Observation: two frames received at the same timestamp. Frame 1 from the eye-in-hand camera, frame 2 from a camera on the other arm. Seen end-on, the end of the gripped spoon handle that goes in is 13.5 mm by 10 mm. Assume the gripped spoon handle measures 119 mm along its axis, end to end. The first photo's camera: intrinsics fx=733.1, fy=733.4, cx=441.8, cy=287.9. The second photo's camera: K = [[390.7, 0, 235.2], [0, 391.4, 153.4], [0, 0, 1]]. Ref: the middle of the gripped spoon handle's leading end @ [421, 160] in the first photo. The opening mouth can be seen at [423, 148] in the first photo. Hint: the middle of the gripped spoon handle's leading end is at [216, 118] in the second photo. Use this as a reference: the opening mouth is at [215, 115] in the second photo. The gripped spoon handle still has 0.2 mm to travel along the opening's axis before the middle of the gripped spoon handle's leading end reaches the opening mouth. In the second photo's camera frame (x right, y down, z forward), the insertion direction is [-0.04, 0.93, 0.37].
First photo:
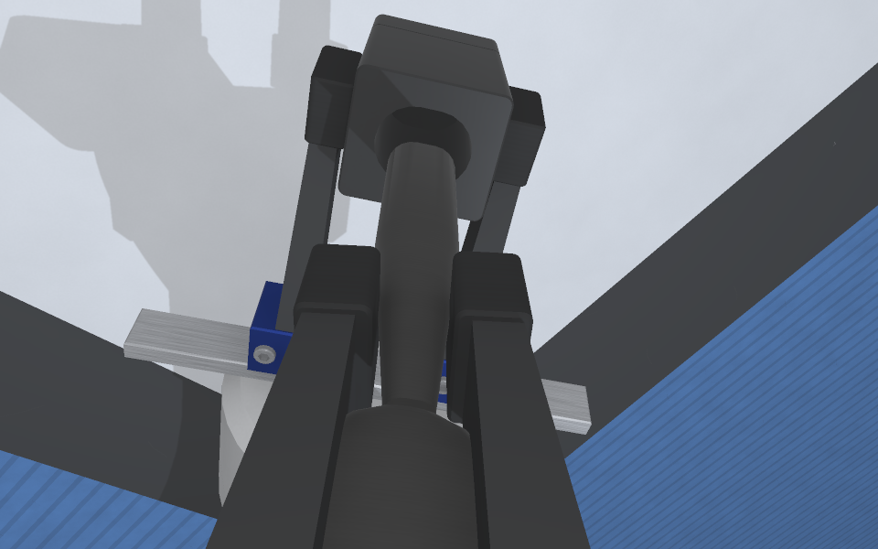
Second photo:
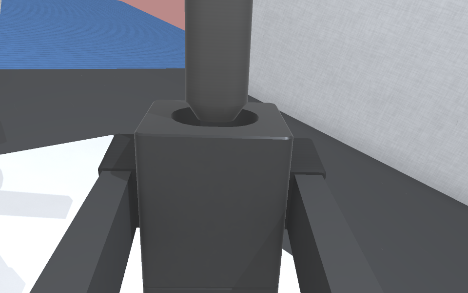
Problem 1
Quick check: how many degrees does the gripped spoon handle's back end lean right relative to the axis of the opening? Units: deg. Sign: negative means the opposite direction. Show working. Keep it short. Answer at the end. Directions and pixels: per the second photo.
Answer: Leading end at [216, 118]
10 mm back along its center line: [217, 72]
If it were straight, that would be at [217, 72]
The difference has a component of 0.1 px right
At about 4.77 px/mm, that's 0.1 / 4.77 = 0.0 mm
Its back end leans asin(0.0 / 10) = 0° that way
Answer: 0

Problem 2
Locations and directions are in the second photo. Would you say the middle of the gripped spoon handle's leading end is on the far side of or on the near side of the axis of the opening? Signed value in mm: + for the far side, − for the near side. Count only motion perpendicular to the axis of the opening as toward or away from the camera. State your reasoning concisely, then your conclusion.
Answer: The second photo: leading end at [216, 118], opening at [215, 115]
The first photo: leading end at [421, 160], opening at [423, 148]
Let g be the gap along the axis, d the offset away from the second photo's camera, and s the offset to the right in the second photo
s ≈ 0.2 mm
In the second photo it looks -0.5 mm out along the axis: 0.96 g + 0.28 d = -0.5
In the first photo it looks 2.5 mm out along the axis: 0.35 g - 0.92 d + 0.15 s = 2.5
Solving: g = 0.2 mm, d = -2.6 mm
Answer: -2.6

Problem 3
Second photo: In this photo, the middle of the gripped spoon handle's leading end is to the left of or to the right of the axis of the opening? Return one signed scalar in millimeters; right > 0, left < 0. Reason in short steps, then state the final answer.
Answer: Leading end at [216, 118], opening at [215, 115]
Gap along the axis ≈ 0.2 mm
Pushed straight in, it lands at [216, 119]
Its miss has a component of 1.0 px right
Scale that way ≈ 4.5 px/mm
Offset = 1.0 / 4.5 = 0.2 mm
Answer: 0.2

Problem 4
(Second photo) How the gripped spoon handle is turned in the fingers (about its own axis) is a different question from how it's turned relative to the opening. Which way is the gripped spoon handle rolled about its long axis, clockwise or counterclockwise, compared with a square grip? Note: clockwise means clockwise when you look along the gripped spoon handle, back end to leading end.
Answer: clockwise

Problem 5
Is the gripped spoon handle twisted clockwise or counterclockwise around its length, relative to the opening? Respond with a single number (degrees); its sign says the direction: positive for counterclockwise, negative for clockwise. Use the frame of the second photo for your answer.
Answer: 0
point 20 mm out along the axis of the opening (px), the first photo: [421, 187]
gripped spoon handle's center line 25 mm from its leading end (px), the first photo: [419, 212]
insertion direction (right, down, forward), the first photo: [0.00, -0.52, 0.85]
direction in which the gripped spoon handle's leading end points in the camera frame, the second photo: [-0.04, 0.93, 0.36]
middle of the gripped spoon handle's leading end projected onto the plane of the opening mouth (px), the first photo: [421, 159]

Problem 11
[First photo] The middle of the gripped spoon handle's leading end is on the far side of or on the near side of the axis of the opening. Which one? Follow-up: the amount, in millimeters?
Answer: 2.6 mm to the far side

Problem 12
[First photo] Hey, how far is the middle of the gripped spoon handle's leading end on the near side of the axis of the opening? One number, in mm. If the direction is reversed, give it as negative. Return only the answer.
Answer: -2.6
